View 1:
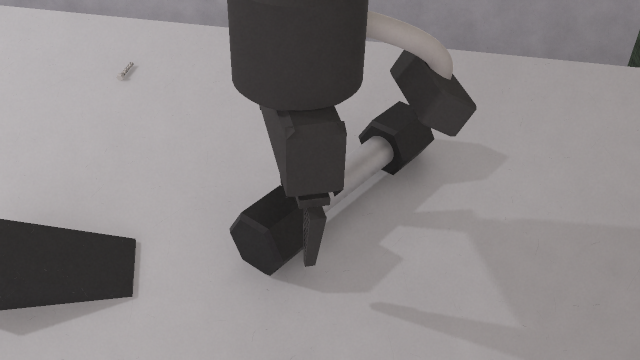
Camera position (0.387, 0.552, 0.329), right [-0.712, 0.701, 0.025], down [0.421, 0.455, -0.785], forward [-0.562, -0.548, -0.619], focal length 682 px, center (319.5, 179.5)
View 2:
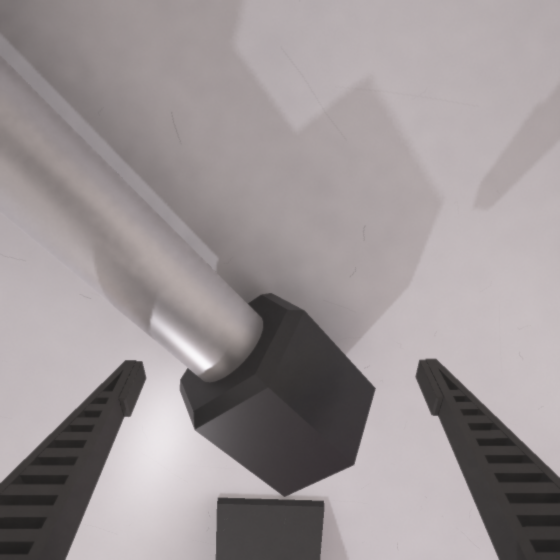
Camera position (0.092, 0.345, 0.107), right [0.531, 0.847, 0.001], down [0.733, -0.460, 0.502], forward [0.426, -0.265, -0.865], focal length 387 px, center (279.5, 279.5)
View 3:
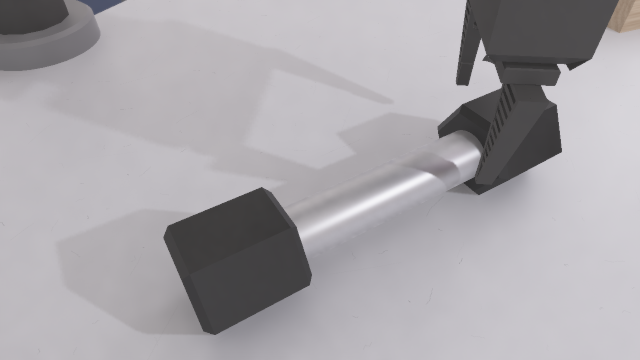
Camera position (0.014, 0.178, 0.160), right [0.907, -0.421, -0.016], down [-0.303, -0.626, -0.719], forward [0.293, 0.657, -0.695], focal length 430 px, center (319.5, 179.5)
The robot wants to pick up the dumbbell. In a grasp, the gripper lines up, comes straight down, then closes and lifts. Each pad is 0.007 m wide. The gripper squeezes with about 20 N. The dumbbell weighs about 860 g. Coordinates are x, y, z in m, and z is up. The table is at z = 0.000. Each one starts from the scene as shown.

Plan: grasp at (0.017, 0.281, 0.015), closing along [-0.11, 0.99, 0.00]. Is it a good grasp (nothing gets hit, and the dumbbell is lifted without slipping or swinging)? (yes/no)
no

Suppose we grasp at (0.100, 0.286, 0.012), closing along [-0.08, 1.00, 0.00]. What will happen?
It's held firmly, and lifts cleanly.

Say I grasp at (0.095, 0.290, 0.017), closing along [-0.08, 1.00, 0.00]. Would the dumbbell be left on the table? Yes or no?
No

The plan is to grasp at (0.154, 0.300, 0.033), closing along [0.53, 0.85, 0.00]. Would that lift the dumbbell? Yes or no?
No

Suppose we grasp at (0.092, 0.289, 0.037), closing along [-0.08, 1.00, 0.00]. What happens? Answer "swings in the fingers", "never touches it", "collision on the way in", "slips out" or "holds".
never touches it

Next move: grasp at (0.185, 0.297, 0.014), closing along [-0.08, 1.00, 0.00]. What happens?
It swings in the fingers, since they grip too far from its center of mass.

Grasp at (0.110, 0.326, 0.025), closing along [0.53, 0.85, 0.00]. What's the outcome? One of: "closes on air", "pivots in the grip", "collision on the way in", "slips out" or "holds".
collision on the way in

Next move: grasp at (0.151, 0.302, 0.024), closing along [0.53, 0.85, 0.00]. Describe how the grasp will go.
It slips out of the fingers as they lift.

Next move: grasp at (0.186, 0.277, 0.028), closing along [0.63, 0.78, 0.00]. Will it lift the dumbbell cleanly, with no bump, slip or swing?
No.
